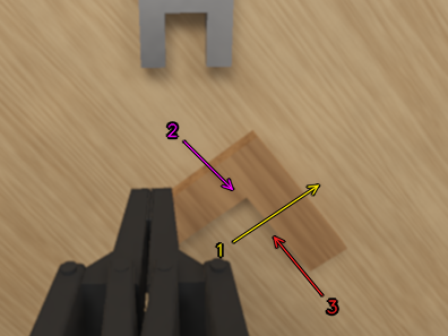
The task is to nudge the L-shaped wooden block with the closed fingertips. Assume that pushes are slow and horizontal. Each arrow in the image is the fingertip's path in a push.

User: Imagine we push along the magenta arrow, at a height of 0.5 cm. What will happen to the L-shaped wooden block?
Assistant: It slides along with almost no turn.
